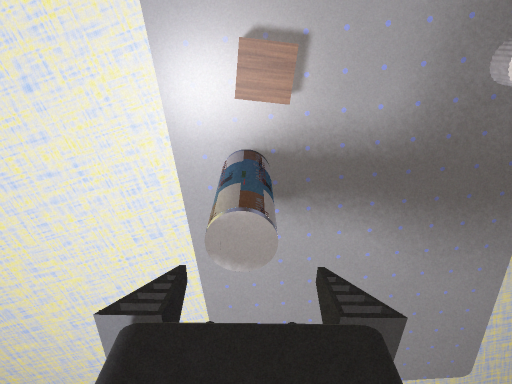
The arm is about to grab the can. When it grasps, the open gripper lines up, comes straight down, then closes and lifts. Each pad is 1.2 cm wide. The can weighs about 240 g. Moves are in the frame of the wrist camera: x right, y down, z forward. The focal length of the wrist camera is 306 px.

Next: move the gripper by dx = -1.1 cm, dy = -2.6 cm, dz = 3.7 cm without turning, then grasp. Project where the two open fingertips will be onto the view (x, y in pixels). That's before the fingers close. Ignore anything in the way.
(183, 223) and (291, 224)

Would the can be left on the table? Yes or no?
No

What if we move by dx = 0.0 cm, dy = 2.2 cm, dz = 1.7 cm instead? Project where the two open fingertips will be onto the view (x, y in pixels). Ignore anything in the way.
(192, 299) and (311, 300)

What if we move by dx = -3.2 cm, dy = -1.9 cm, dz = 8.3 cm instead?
(171, 226) and (260, 227)

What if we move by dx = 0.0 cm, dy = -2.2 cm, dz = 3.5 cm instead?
(197, 229) and (306, 230)

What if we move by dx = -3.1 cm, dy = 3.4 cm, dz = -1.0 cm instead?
(127, 338) and (264, 340)

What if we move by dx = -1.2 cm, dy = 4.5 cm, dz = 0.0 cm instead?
(166, 348) and (296, 349)

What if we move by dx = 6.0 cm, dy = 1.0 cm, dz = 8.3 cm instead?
(278, 258) and (367, 259)

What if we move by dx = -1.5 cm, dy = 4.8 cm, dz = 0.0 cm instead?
(161, 353) and (291, 355)

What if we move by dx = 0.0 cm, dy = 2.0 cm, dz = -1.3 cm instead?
(180, 315) and (320, 316)
